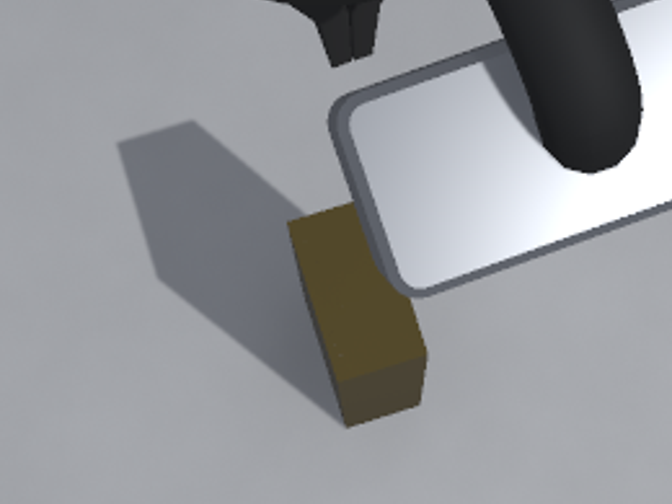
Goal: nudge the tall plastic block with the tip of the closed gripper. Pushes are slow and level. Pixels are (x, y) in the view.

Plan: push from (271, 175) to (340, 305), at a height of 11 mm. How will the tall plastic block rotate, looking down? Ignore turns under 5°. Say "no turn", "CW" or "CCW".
no turn

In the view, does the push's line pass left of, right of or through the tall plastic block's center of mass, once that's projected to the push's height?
Through it
